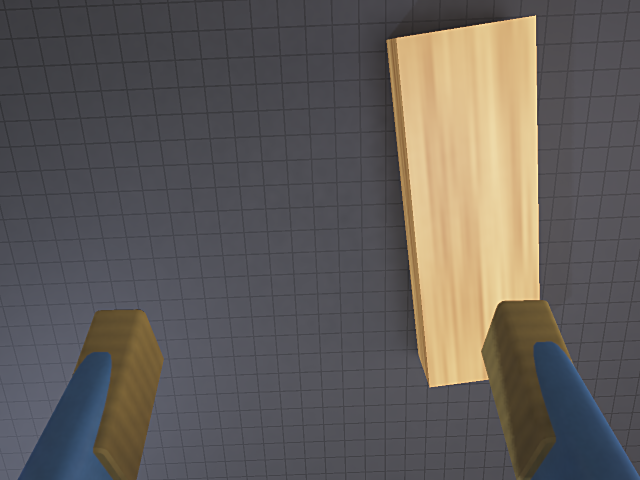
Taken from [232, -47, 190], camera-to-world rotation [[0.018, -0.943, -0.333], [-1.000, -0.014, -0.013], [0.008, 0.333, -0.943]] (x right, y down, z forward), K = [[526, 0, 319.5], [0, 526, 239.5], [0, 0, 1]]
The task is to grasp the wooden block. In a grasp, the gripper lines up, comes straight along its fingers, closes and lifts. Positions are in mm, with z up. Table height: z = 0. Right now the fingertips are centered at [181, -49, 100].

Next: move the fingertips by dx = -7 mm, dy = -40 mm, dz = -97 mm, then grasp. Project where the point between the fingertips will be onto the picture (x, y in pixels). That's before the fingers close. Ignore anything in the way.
[427, 220]

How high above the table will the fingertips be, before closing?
3 mm

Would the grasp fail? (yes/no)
yes
